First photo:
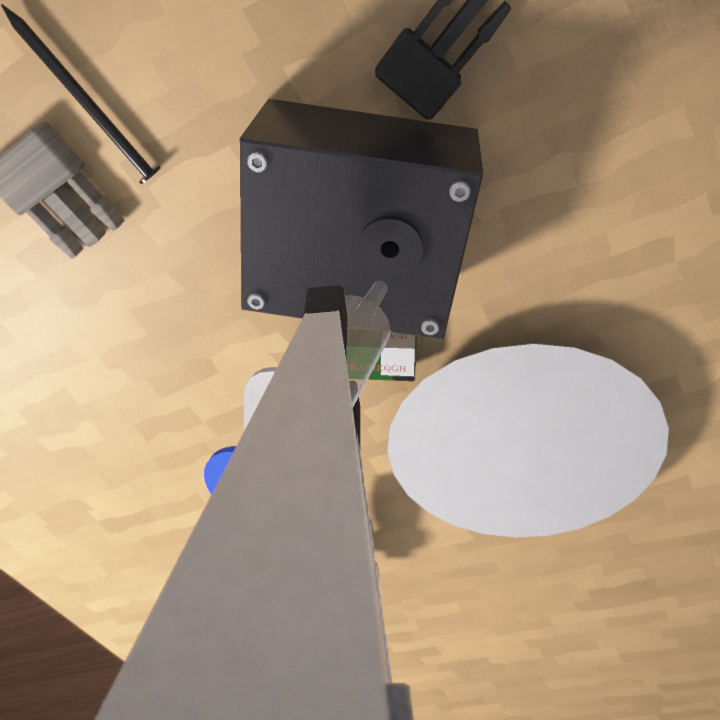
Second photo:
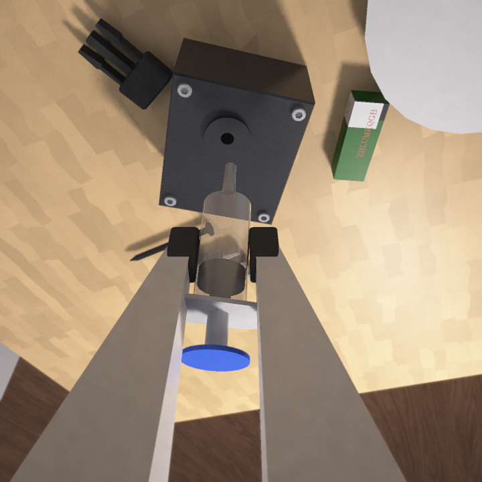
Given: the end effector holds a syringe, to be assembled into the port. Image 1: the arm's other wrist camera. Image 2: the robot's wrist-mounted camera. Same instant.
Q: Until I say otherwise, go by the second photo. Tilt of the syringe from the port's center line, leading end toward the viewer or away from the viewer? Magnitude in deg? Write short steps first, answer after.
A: If it were straight, the syringe would be seen about 34° from end-on
It's seen about 47° from end-on
Its tail end leans 47 - 34 = 13° away from the viewer, so its leading end points toward the viewer
So: 13° toward
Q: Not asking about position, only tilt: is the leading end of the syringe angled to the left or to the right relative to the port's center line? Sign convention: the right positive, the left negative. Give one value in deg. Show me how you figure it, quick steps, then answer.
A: Leading end at (230, 166)
50 mm back along its center line: (221, 276)
If it were straight, that would be at (225, 256)
The difference has a component of 2.6 px to the left
At about 3.06 px/mm, that's 2.6 / 3.06 = 0.8 mm
Its tail end leans asin(0.8 / 50) = 1° that way, so its leading end points to the right
So: 1
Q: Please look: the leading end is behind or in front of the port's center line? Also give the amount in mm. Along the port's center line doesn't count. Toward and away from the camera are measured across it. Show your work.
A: The second photo: leading end at (230, 166), port at (227, 138)
The first photo: leading end at (380, 287), port at (389, 249)
Let g be the gap along the axis, d the offset away from the second photo's camera, and s the offset to the right in the second photo
s ≈ 2.1 mm
In the second photo it looks 10.5 mm out along the axis: 0.51 g + 0.86 d - 0.01 s = 10.5
In the first photo it looks -1.2 mm across the axis (right is positive): -0.99 d + 0.12 s = -1.2
Solving: g = 18.2 mm, d = 1.5 mm
So: 1.5 mm behind
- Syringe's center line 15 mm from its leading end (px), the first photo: (363, 315)
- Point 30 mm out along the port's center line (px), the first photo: (382, 304)
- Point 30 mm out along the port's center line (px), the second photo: (224, 180)
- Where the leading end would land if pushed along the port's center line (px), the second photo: (232, 142)
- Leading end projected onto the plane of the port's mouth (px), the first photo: (385, 255)
